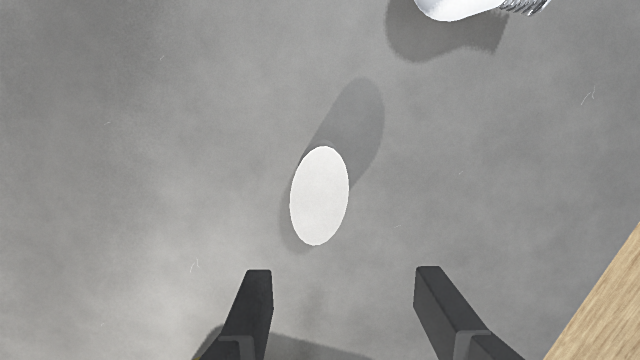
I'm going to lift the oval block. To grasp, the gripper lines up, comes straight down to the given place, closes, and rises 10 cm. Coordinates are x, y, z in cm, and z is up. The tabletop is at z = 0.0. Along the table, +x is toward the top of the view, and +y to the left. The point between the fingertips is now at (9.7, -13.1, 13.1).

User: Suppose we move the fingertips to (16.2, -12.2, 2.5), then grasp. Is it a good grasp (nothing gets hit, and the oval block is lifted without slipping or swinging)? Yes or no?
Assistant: No

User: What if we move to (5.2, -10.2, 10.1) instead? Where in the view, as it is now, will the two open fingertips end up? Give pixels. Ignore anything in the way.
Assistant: (231, 327) and (335, 325)

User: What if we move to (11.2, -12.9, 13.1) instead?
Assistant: (267, 256) and (413, 253)
